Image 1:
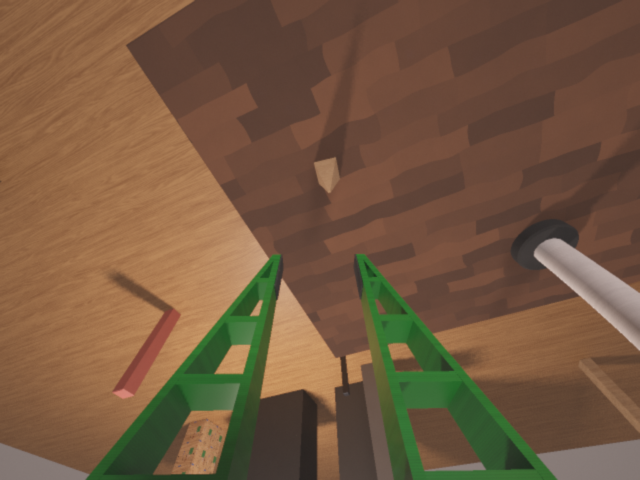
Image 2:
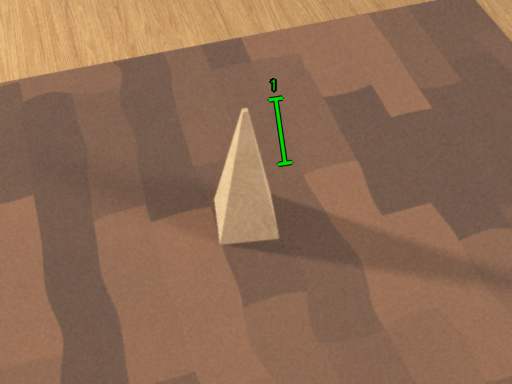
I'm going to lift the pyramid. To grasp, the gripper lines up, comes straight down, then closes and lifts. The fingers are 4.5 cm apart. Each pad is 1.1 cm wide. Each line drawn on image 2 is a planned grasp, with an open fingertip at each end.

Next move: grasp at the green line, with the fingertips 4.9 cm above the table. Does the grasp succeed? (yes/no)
no
